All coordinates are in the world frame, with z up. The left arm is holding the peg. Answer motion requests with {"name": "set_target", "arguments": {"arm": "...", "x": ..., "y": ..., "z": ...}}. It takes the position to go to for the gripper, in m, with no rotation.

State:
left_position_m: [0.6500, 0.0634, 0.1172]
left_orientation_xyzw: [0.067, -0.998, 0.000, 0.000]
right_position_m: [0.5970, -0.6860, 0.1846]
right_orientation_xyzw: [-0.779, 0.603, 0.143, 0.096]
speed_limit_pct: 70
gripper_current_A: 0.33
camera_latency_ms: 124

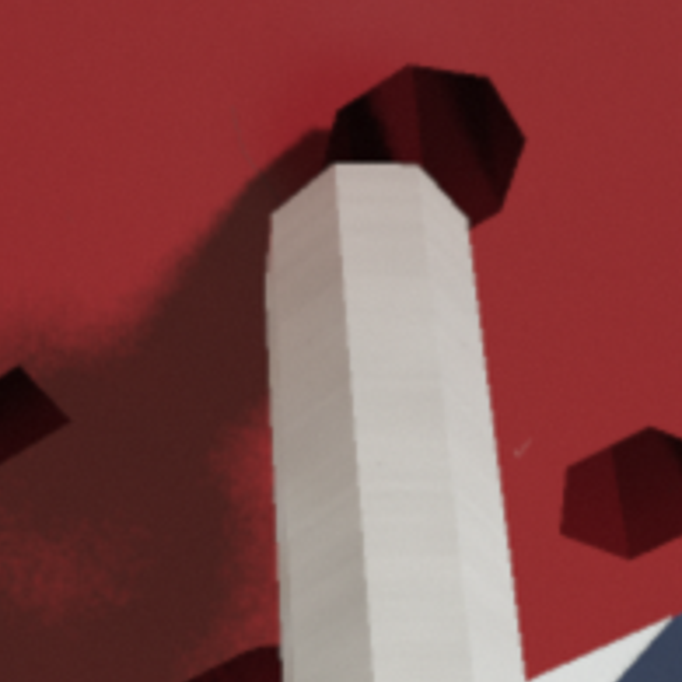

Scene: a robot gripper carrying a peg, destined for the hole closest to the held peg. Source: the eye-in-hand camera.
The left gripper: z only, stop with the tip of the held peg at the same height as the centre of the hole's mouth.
{"name": "set_target", "arguments": {"arm": "left", "x": 0.6500, "y": 0.0634, "z": 0.1105}}
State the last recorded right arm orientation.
[-0.779, 0.603, 0.143, 0.096]
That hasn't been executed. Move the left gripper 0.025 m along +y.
{"name": "set_target", "arguments": {"arm": "left", "x": 0.6500, "y": 0.0884, "z": 0.1172}}
